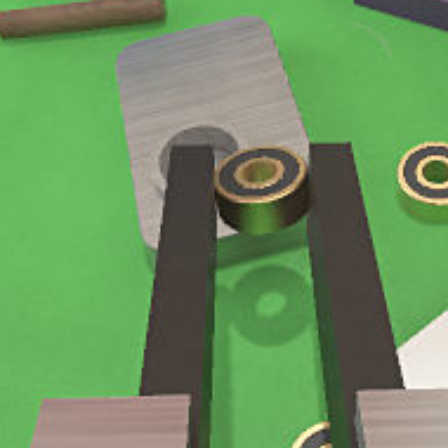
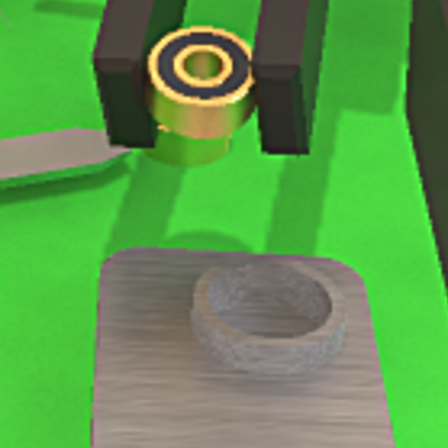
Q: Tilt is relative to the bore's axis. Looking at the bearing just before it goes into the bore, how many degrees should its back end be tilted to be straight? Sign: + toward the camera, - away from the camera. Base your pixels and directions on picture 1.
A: +17°

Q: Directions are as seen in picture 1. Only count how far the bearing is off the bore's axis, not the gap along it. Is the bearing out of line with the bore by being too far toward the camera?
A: Yes

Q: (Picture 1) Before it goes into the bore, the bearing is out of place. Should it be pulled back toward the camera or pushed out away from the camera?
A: Pushed out

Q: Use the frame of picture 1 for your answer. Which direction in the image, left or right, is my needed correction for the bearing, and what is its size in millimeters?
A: Left, 11.6 mm
